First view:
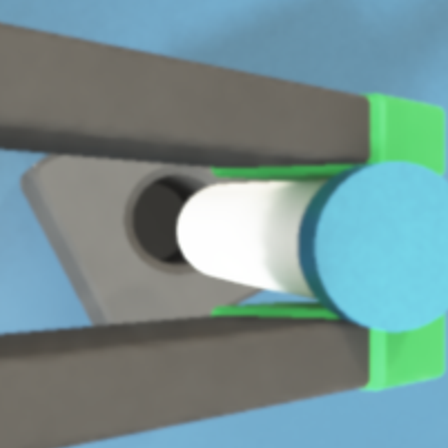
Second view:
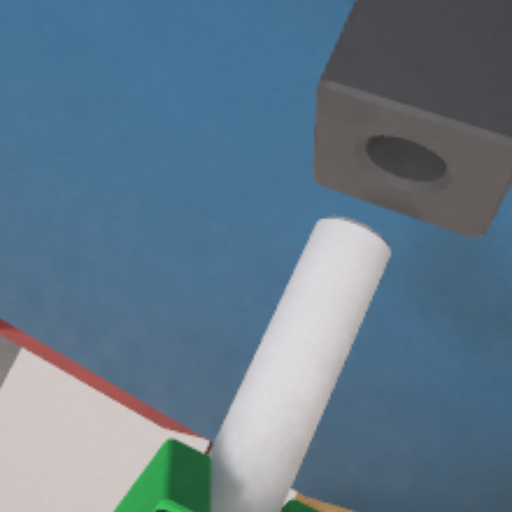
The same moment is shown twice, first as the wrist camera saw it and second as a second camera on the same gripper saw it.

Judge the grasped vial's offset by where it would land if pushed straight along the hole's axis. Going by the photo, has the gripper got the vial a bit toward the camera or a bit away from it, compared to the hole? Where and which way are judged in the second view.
A bit away from the camera, 3.0 mm.
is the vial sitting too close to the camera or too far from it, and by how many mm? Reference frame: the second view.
too far from the camera, 3.0 mm
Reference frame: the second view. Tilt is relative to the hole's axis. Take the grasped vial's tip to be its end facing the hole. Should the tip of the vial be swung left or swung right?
It should be swung left.
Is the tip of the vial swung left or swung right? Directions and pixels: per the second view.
It's swung right.
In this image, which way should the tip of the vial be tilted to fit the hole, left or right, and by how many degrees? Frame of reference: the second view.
Left, 2 degrees
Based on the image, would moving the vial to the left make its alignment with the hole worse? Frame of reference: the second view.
Yes
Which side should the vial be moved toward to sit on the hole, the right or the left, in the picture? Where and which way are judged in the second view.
right
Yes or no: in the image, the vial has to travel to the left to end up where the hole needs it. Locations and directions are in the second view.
No
